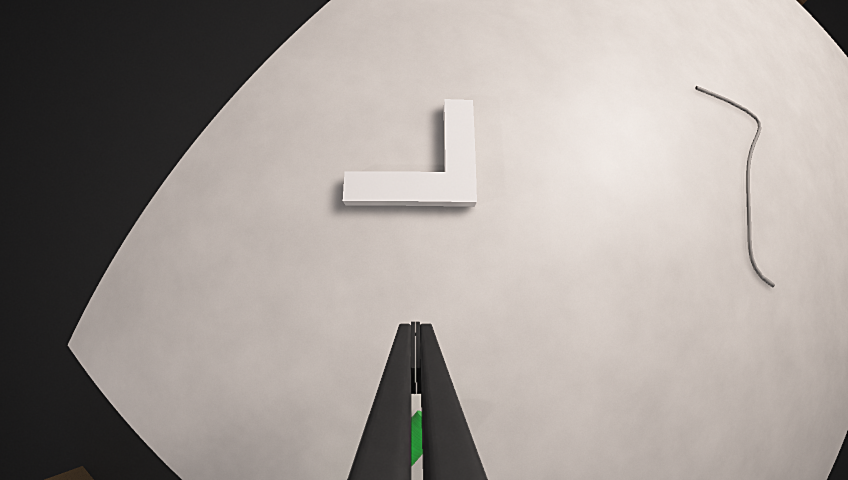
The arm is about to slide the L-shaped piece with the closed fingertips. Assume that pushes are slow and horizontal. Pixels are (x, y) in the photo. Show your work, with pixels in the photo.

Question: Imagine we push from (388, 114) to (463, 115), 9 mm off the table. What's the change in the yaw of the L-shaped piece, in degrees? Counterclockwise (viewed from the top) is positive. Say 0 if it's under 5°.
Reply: Center of mass: (429, 167)
Looking along the push, its line passes 48 mm left of the center of mass.
Pushing on the left turns it clockwise.
Answer: -19
